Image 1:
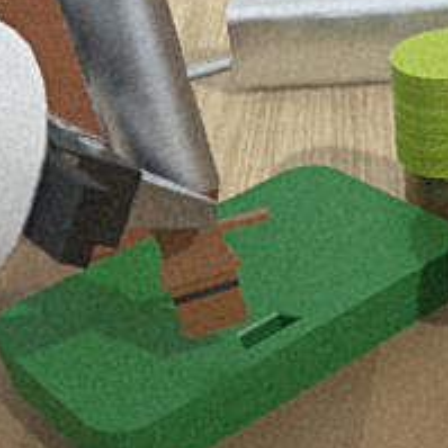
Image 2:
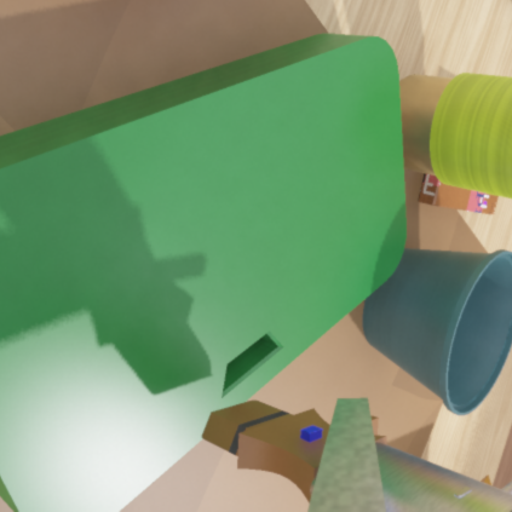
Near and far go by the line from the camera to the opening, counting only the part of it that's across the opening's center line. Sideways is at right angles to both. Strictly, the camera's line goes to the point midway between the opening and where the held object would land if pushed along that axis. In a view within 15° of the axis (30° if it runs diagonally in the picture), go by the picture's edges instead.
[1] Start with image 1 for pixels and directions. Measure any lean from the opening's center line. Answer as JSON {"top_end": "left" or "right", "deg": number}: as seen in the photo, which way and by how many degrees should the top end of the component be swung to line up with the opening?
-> {"top_end": "right", "deg": 5}
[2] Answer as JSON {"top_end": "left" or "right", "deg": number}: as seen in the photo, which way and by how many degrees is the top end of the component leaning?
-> {"top_end": "left", "deg": 5}
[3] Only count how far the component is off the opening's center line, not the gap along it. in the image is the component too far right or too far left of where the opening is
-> too far left
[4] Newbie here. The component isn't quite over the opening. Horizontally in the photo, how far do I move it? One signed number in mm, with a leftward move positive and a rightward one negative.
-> -10.9 mm
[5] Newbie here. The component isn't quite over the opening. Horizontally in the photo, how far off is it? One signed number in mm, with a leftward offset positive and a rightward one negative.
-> +10.9 mm
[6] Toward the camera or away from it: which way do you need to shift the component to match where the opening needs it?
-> Away
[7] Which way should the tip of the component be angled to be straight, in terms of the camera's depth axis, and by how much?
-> Away from the camera, 9°
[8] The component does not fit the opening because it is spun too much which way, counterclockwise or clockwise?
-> clockwise
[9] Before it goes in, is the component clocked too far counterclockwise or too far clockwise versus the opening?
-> clockwise
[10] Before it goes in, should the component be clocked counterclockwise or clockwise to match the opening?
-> counterclockwise
